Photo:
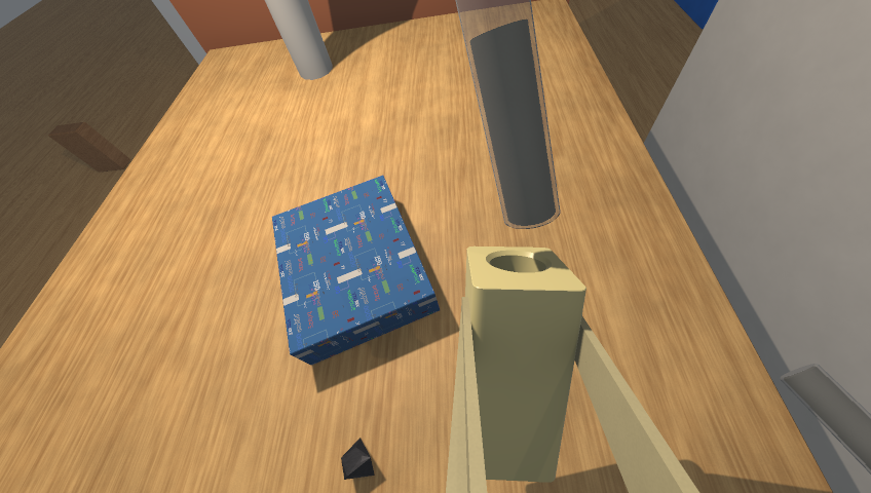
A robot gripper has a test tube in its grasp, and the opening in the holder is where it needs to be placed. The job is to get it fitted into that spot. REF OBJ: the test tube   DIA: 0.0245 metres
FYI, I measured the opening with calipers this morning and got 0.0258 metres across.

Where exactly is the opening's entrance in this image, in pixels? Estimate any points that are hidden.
(517, 260)
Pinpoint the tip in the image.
(531, 218)
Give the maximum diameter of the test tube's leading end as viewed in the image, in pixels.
51 px
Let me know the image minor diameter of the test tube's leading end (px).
19 px
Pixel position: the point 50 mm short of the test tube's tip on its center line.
(510, 101)
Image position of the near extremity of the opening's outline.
(516, 270)
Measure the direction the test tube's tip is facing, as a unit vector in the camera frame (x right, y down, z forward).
[0.29, 0.87, 0.41]
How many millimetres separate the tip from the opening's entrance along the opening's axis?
20 mm
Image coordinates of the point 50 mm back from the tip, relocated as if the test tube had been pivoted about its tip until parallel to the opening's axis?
(543, 96)
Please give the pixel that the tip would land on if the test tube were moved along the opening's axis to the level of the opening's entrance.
(527, 259)
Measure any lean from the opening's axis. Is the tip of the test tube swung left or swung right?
It's swung right.
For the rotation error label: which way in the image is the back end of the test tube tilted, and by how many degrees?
Left, 14°
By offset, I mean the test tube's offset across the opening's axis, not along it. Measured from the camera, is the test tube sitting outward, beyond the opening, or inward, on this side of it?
Outward
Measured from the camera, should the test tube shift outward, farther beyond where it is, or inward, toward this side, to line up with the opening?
Inward
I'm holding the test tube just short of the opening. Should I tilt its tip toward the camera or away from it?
Toward the camera.
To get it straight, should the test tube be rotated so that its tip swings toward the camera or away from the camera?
Toward the camera
